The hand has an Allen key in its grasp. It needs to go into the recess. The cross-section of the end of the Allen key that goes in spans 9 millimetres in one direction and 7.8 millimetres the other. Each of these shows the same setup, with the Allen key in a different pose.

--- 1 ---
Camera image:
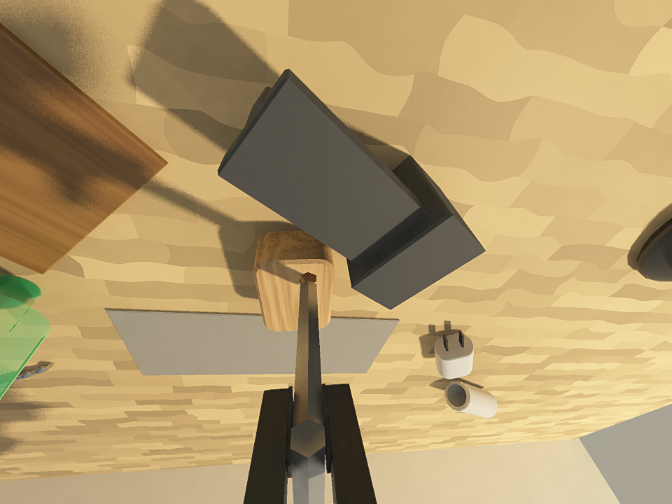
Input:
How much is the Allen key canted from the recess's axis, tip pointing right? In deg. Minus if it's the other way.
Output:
1
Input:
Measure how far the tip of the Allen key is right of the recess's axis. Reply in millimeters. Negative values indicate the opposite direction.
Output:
0
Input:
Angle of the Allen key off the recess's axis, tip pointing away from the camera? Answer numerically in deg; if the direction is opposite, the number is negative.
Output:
20
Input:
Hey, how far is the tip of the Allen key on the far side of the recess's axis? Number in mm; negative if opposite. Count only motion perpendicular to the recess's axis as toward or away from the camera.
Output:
2
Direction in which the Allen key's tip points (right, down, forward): [-0.09, -0.39, 0.92]

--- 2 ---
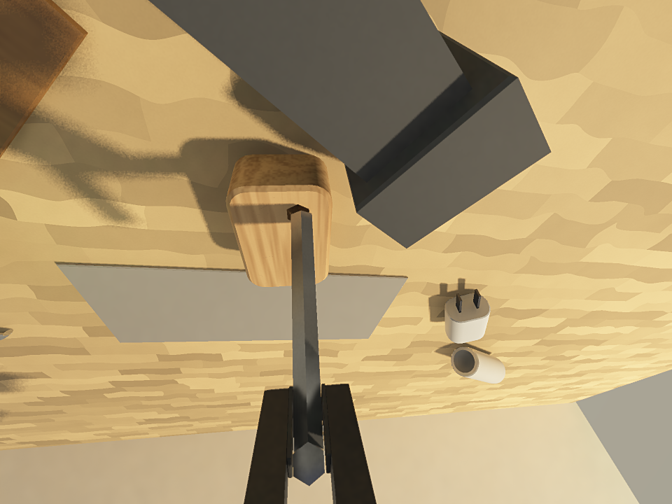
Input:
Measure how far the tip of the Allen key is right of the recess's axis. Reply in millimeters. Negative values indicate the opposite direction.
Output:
1
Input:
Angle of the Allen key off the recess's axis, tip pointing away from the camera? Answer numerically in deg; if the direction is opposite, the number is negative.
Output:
-17
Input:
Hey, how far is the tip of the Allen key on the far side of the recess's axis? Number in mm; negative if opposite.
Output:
0
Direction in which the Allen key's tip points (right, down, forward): [-0.08, -0.90, 0.42]

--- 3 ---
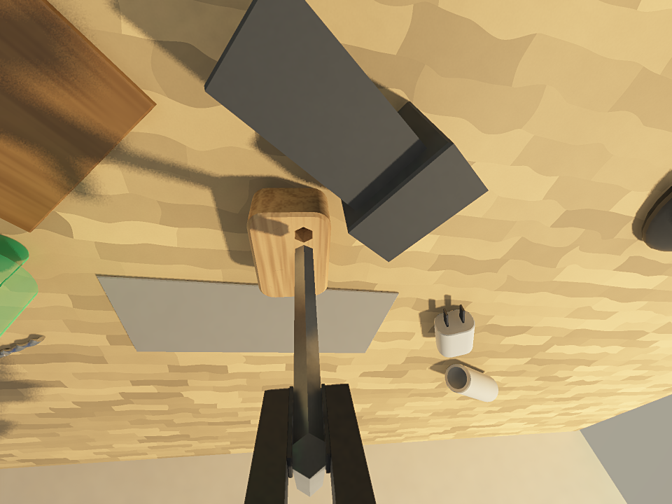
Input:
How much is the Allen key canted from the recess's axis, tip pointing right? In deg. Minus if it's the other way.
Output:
0
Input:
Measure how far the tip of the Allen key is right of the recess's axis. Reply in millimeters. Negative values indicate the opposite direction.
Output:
0
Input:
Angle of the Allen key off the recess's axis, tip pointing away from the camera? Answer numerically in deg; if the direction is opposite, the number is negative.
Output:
0
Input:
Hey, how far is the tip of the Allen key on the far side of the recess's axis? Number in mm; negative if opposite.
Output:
0
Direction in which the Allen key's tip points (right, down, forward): [-0.10, -0.68, 0.73]

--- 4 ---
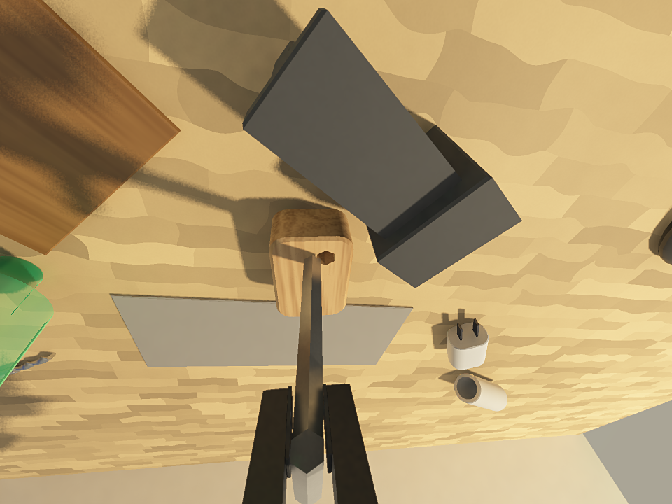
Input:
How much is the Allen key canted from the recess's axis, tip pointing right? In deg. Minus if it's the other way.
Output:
3
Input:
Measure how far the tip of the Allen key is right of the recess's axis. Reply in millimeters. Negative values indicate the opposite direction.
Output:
-6
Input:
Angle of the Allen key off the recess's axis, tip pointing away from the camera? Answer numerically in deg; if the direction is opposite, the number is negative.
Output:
6
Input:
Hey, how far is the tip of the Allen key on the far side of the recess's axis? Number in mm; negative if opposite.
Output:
0
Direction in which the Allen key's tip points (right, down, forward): [-0.05, -0.60, 0.80]

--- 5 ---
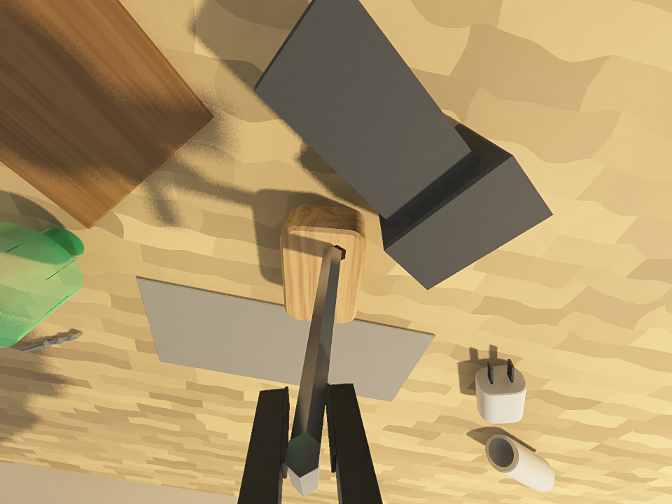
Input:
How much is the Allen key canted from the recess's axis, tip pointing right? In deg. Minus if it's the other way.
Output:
1
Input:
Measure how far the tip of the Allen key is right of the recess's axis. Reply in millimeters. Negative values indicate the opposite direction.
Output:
-2
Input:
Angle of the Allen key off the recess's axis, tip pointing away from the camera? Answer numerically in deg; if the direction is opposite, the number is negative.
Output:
-7
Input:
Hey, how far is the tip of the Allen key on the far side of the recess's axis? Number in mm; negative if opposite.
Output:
0
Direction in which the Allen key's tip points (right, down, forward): [0.09, -0.67, 0.74]

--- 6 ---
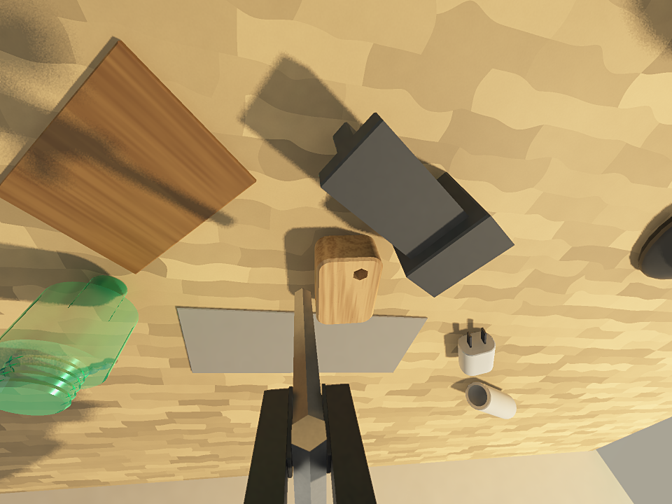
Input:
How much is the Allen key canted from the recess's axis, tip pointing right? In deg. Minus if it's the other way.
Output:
-4
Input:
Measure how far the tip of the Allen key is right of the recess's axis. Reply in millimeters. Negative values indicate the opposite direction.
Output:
-32
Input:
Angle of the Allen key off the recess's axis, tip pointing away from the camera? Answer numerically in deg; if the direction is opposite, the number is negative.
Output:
20
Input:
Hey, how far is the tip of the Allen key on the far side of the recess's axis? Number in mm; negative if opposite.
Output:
-13
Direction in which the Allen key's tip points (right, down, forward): [-0.13, -0.32, 0.94]

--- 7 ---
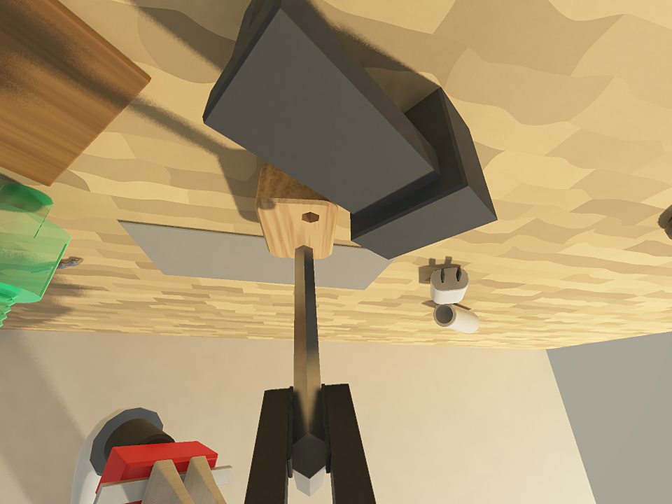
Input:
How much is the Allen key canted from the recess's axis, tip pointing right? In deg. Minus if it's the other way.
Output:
-3
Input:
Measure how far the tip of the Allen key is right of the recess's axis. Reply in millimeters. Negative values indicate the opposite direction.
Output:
-2
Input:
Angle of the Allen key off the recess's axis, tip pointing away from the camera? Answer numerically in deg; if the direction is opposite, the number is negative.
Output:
21
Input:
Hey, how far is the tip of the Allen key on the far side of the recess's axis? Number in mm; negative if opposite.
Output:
-2
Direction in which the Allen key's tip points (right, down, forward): [-0.10, -0.68, 0.73]

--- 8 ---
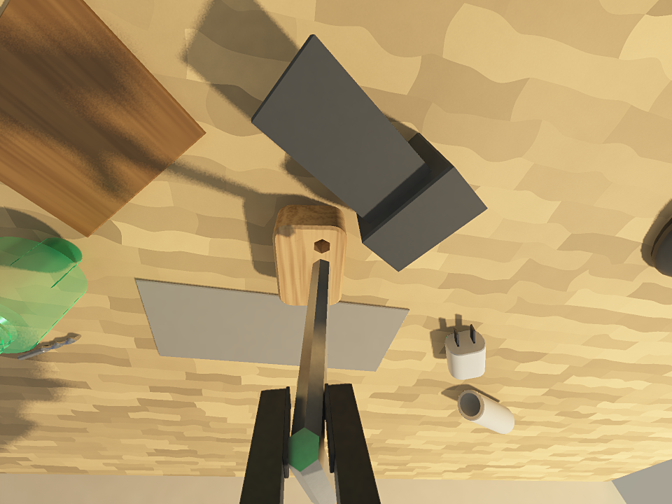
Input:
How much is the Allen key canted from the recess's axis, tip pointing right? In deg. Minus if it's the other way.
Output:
3
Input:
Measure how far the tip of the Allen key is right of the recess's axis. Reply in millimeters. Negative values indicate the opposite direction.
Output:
0
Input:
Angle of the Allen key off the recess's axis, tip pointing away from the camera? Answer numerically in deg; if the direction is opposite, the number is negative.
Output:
3
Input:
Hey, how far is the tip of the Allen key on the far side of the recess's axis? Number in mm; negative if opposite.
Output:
-3
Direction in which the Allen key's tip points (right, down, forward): [0.01, -0.57, 0.82]
